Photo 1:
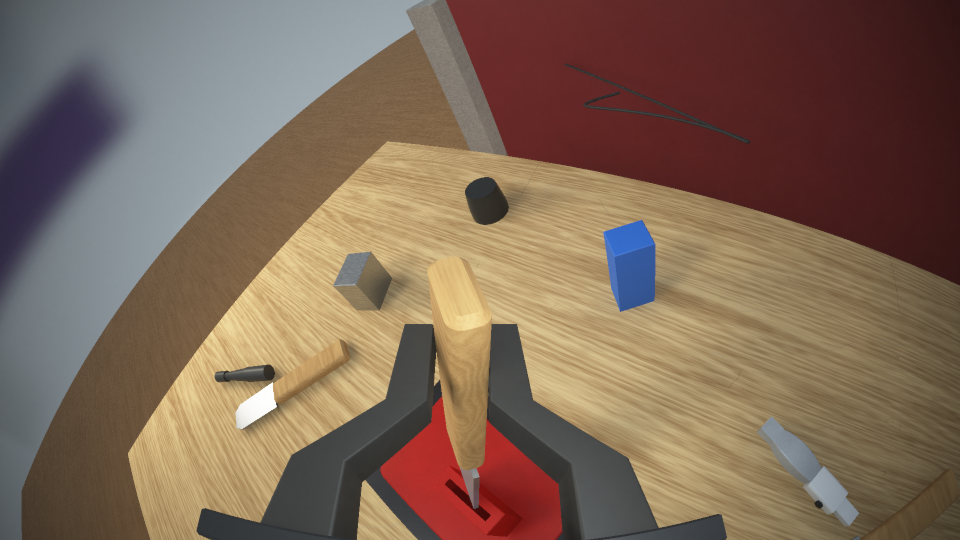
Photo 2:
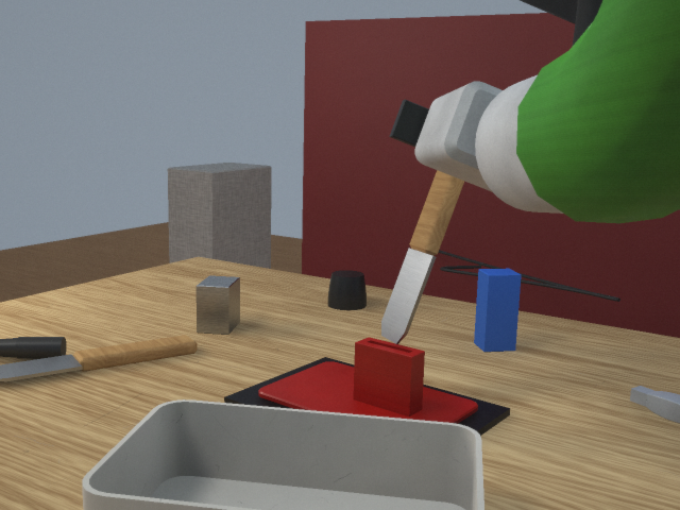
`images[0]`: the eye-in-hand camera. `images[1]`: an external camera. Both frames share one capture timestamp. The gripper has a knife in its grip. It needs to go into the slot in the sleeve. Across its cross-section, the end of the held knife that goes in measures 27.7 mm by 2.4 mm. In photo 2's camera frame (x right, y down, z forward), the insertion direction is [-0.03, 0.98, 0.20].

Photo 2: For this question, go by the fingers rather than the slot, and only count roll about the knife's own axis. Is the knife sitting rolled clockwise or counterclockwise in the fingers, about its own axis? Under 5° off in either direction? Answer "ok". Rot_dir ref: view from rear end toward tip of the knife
Counterclockwise
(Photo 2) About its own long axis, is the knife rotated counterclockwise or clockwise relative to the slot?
Clockwise
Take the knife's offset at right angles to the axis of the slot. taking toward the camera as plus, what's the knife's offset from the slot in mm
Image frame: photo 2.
-6 mm
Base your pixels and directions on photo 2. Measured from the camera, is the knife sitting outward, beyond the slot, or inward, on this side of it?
Outward
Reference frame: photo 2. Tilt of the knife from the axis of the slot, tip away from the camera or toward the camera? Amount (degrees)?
12° toward
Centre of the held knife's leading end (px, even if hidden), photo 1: (467, 486)
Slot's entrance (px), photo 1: (466, 499)
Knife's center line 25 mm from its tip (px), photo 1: (466, 470)
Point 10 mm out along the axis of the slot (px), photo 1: (459, 497)
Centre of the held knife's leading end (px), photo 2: (389, 340)
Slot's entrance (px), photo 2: (389, 346)
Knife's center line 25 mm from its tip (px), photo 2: (404, 300)
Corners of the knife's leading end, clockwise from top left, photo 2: (381, 335), (383, 336), (397, 344), (396, 344)
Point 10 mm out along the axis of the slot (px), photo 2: (390, 329)
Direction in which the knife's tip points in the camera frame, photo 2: [-0.35, 0.94, 0.02]
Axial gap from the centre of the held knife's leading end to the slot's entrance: 2 mm
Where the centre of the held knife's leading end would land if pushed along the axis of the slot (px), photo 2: (389, 342)
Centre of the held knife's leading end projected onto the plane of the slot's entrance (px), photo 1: (468, 487)
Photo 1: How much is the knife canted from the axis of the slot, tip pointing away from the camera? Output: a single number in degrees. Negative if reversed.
16
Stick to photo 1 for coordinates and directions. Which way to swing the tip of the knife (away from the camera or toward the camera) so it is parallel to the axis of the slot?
Toward
